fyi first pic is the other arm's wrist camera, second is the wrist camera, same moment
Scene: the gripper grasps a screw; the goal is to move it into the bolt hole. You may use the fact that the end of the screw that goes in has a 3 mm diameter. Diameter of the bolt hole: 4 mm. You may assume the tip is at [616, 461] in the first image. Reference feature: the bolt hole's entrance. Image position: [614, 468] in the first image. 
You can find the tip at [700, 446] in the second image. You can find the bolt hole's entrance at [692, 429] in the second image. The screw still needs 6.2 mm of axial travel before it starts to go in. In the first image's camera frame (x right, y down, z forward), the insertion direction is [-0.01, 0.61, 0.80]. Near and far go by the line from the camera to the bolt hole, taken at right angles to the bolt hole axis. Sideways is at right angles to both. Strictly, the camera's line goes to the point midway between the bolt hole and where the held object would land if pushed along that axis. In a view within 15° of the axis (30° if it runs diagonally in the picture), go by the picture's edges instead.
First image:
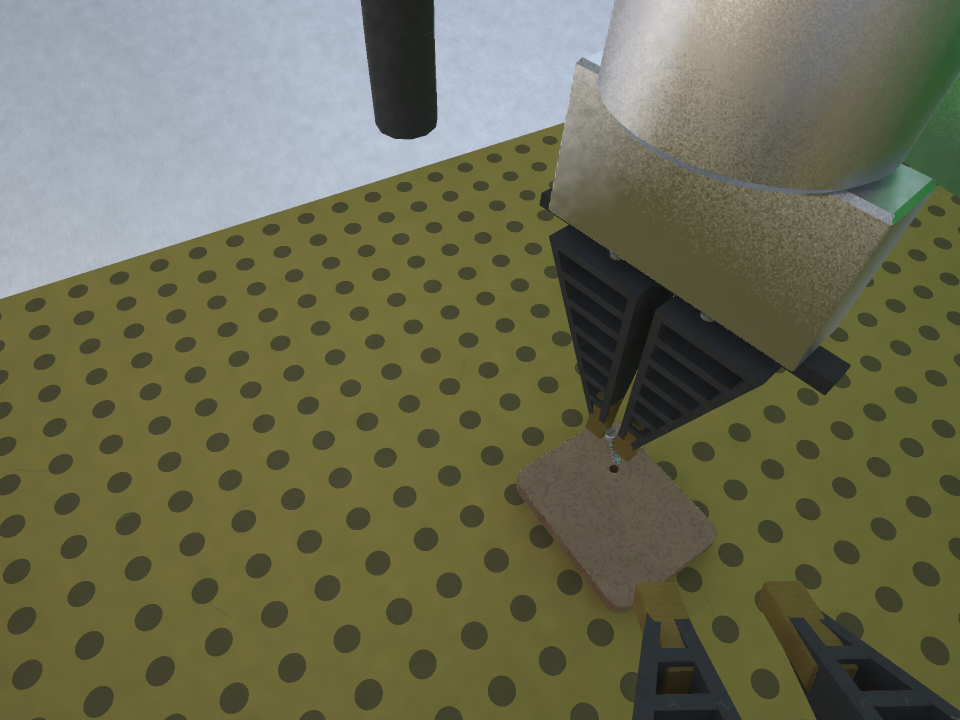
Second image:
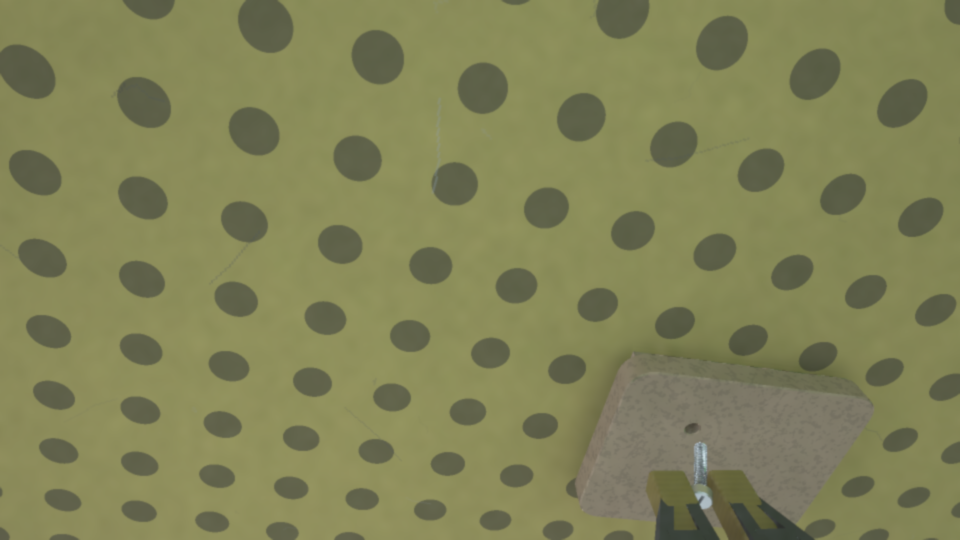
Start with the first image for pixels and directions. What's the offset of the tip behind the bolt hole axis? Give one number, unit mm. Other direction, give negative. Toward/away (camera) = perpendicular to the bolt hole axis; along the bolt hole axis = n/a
0.3
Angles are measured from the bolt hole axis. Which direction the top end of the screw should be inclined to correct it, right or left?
It should be inclined to the right.
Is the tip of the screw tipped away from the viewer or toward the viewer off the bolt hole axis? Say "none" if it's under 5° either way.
toward
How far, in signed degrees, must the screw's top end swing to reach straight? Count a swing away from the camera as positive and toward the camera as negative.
-7.6°
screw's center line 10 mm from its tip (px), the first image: [613, 444]
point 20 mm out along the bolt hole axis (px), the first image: [622, 445]
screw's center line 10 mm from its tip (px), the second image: [700, 476]
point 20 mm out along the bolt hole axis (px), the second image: [722, 492]
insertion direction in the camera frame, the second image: [-0.04, -0.51, 0.86]
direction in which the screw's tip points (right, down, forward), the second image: [0.32, -0.48, 0.81]
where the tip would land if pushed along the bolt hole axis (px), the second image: [692, 428]
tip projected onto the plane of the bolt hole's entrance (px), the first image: [614, 468]
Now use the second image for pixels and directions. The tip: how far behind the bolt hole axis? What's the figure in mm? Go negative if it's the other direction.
-0.3
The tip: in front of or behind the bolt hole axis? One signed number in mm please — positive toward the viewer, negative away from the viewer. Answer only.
0.3
